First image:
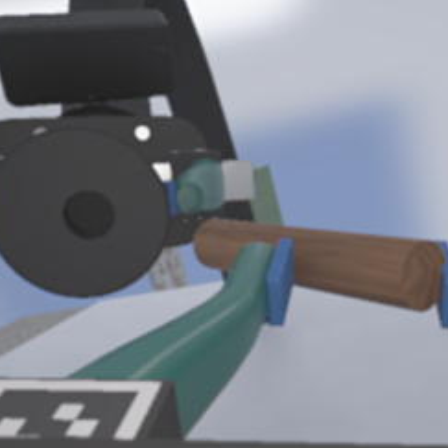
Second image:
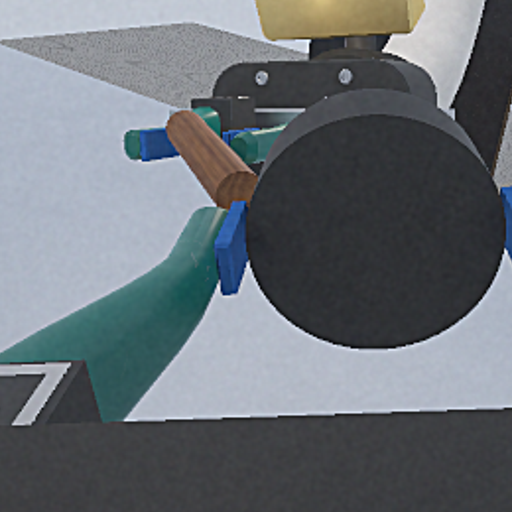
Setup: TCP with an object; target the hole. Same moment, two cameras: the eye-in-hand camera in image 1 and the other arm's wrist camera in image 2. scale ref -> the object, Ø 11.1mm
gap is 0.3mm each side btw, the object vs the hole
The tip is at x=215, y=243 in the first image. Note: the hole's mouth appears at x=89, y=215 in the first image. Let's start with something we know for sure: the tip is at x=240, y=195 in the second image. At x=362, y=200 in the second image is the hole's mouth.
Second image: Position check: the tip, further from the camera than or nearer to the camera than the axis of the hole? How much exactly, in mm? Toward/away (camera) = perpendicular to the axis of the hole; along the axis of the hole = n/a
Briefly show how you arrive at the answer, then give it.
Tip at x=240, y=195, hole at x=362, y=200
Gap along the axis ≈ 21.3 mm
Pushed straight in, it lands at x=223, y=237
Its miss has a component of 62.9 px further from the camera
Scale that way ≈ 4.93 px/mm
Offset = 62.9 / 4.93 = 12.8 mm
So: 12.8 mm further

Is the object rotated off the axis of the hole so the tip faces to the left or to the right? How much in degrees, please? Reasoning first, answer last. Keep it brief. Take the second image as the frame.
Tip at x=240, y=195
50 mm back along its center line: x=191, y=136
If it were straight, that would be at x=266, y=130
The difference has a component of 71.8 px to the left
At about 3.56 px/mm, that's 71.8 / 3.56 = 20.2 mm
Its rear end leans asin(20.2 / 50) = 24° that way, so its tip points to the right
So: 24° right

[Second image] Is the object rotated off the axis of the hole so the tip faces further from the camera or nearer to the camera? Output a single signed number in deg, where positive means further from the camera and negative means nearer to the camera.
-6
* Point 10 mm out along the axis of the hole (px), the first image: x=86, y=219
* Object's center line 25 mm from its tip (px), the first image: x=285, y=254
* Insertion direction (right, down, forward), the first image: [-0.32, -0.20, 0.93]
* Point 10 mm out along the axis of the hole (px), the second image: x=361, y=181
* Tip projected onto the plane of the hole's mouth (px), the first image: x=203, y=231
